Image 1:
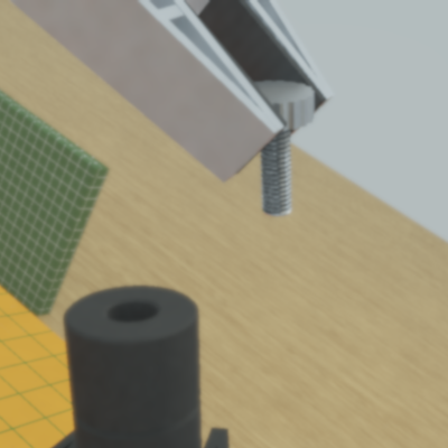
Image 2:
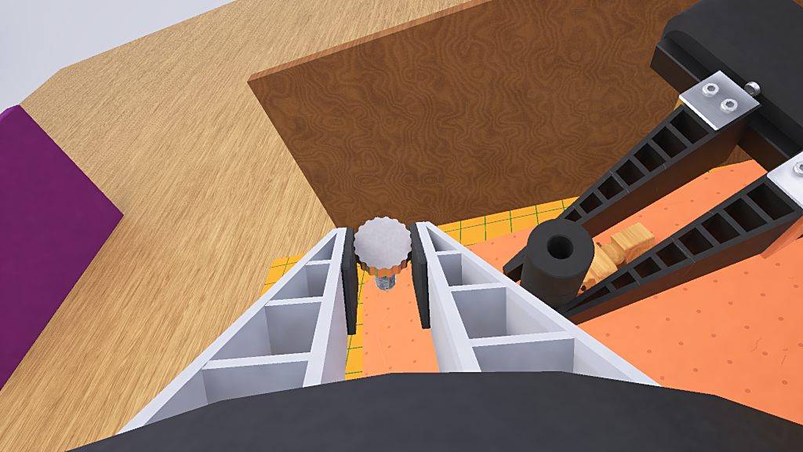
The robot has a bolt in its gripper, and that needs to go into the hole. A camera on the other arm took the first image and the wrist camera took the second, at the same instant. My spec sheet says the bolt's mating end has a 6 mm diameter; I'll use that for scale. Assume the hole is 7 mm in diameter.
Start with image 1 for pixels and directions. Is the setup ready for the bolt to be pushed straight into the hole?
No. Tilt the bolt's rear end 3 degrees to the right and 7 degrees further from the camera, pivoting on its tip. Shift the bolt 23 mm to the left and 44 mm nearer to the camera. Then push it straight in.
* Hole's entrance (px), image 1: [132, 310]
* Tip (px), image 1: [276, 210]
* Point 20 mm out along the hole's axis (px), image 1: [123, 169]
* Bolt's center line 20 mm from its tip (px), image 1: [274, 110]
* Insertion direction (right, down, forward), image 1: [-0.04, 0.92, 0.39]
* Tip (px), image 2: [385, 281]
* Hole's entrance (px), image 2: [560, 247]
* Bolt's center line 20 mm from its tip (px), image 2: [383, 249]
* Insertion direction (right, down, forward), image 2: [0.13, 0.45, 0.88]
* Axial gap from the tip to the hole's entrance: 0 mm
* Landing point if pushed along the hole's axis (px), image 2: [385, 282]
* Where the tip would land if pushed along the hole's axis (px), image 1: [276, 213]
